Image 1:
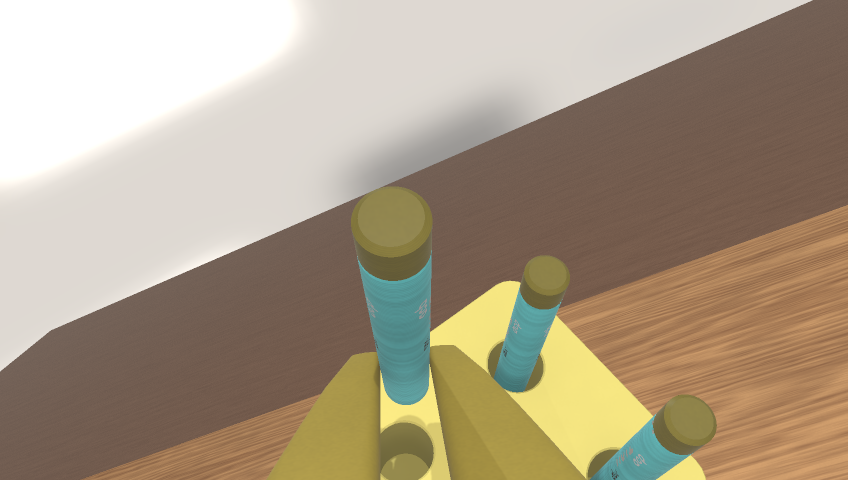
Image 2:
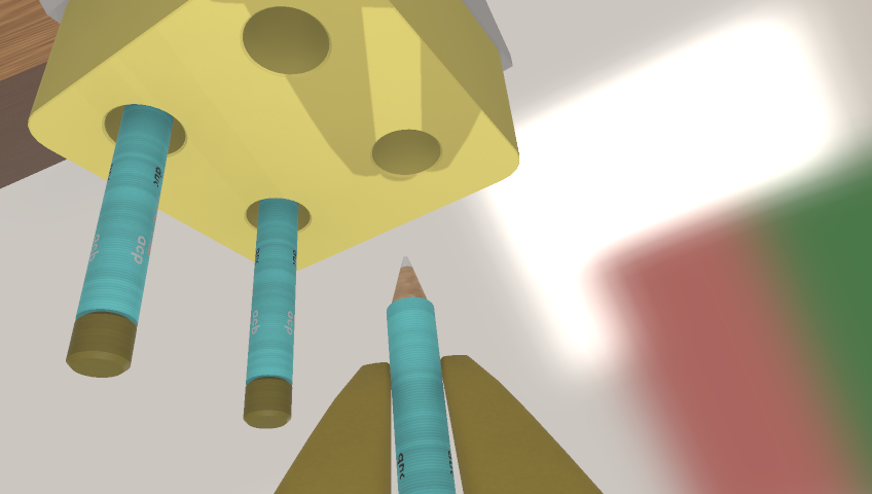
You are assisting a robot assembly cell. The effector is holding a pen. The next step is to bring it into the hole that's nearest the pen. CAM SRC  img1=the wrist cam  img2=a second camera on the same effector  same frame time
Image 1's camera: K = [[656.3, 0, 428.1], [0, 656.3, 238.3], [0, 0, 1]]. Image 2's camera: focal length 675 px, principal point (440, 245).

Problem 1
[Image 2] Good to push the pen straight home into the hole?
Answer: No. Tilt the pen's tail end 4 degrees away from the viewer, pivoting on its leading end. Move the pen 7 mm toward the viewer. Then slide it straight in.
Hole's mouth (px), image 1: (403, 451)
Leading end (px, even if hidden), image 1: (407, 398)
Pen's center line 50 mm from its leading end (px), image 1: (401, 332)
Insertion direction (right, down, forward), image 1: [-0.02, 0.53, 0.85]
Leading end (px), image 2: (405, 257)
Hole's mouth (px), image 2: (406, 154)
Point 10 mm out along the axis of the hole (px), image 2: (409, 185)
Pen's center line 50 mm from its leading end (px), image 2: (424, 464)
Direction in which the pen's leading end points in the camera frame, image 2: [-0.10, -0.79, 0.60]
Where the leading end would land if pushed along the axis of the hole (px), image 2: (399, 172)
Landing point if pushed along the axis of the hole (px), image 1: (408, 427)
